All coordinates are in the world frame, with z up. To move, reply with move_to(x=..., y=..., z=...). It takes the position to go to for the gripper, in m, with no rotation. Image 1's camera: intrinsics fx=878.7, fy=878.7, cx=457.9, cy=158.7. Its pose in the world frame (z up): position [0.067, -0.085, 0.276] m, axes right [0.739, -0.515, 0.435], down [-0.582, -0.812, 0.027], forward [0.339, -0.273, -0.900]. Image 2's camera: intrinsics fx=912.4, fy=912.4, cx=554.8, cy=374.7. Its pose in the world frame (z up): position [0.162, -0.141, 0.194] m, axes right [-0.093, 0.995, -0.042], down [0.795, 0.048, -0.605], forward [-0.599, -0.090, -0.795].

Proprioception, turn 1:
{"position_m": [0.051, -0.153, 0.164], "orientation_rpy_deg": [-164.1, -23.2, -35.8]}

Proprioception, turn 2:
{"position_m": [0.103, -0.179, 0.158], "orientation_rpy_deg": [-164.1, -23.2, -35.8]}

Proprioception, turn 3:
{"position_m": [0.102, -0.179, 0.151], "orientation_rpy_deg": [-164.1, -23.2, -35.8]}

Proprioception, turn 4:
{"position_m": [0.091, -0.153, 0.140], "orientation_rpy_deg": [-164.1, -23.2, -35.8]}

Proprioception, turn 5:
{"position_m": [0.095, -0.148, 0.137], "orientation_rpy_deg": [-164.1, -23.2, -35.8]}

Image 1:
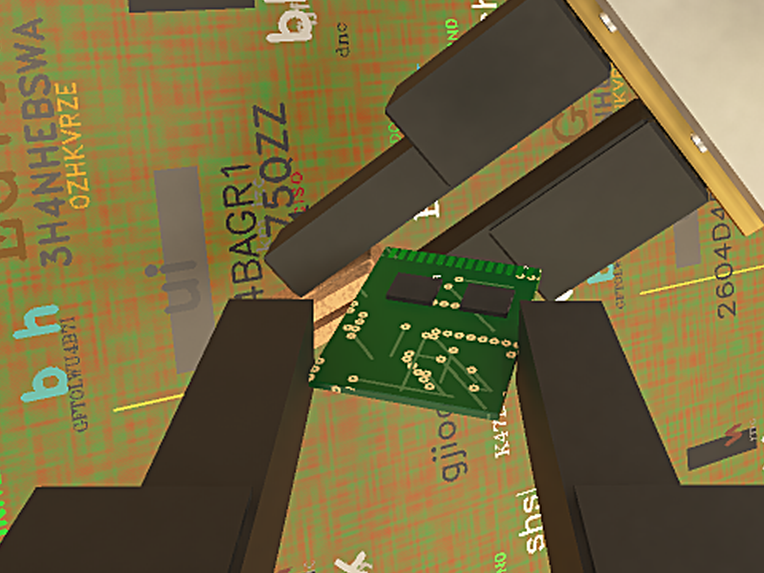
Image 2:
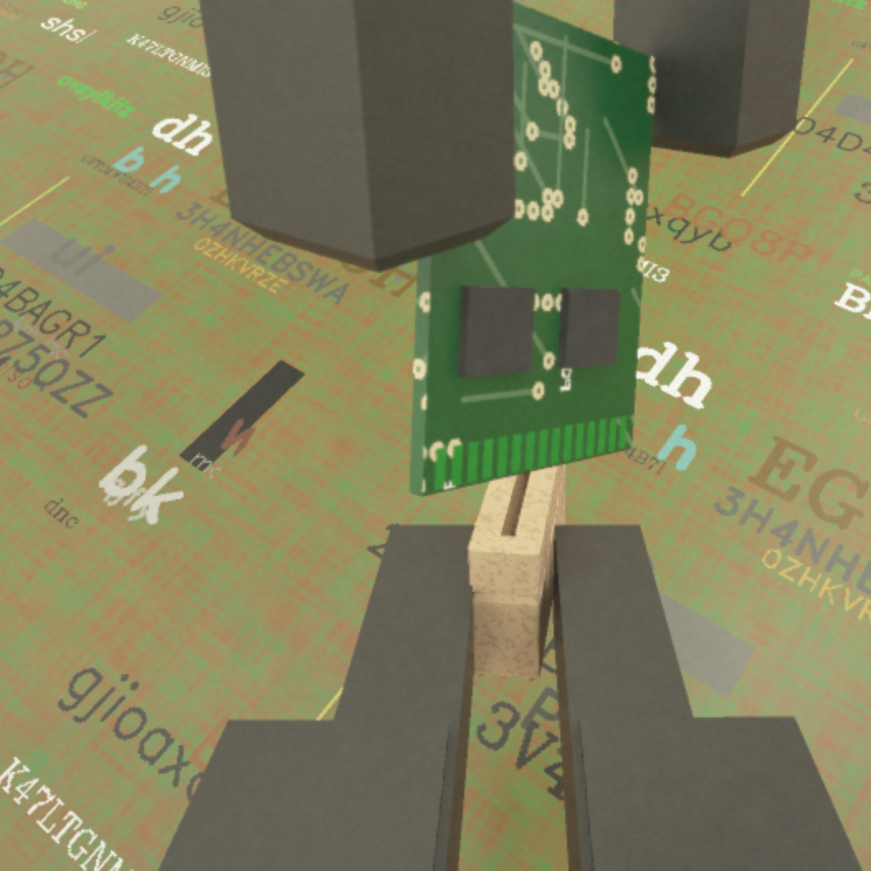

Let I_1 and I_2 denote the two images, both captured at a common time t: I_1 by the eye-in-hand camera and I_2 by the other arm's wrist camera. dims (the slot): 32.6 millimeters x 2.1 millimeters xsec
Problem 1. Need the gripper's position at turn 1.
[0.051, -0.153, 0.164]
